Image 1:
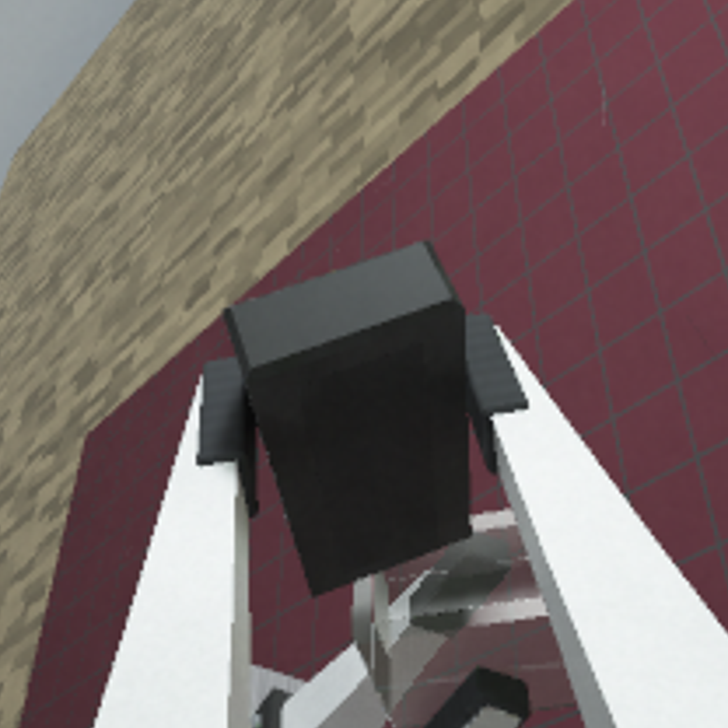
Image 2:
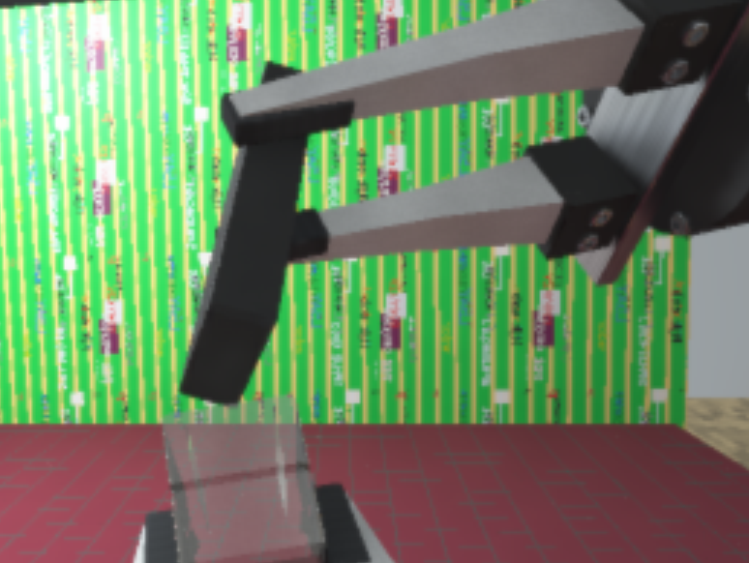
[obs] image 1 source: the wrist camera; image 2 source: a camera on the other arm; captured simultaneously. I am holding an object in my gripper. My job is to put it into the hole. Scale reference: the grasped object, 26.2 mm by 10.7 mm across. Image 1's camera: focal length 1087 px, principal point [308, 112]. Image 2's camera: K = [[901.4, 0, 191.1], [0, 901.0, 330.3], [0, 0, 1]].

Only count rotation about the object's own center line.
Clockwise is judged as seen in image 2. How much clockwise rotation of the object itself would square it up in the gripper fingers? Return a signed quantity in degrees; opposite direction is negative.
-11
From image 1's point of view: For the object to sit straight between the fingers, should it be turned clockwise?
yes
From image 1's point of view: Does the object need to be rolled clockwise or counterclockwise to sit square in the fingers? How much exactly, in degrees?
11° clockwise
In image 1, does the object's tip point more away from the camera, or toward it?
away
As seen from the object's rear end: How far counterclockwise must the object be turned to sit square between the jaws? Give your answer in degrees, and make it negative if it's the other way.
-11
